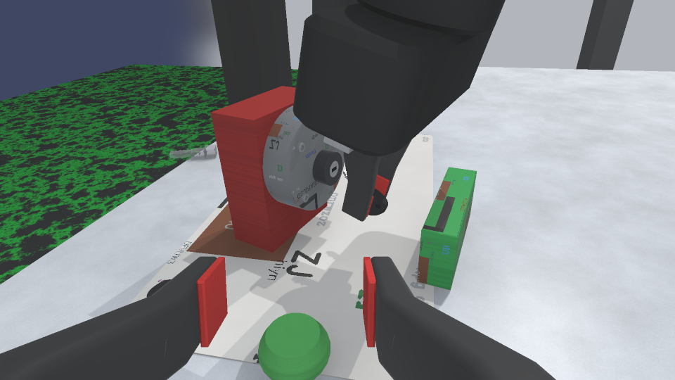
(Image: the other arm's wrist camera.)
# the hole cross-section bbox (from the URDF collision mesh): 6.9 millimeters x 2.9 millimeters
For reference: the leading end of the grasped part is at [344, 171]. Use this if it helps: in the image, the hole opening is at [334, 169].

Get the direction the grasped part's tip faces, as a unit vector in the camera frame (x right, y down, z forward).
[-0.58, -0.68, 0.45]
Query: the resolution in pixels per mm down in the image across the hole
1.3
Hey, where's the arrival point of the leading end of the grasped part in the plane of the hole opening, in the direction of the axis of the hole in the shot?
[334, 169]
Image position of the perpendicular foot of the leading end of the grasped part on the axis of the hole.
[344, 171]
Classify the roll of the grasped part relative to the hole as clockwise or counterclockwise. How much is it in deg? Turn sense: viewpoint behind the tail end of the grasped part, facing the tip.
Hard to tell from this view: probably between 30 deg clockwise and 24 deg counterclockwise. I'd look again from closer, or from another side.
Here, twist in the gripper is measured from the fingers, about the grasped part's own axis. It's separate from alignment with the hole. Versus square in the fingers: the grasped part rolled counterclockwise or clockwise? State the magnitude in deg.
Can't tell exactly from this view: probably between 31 deg clockwise and 22 deg counterclockwise. I'd look again from closer, or from another side.
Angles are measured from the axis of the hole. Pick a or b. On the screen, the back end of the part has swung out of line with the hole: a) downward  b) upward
a
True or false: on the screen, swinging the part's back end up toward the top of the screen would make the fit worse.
False
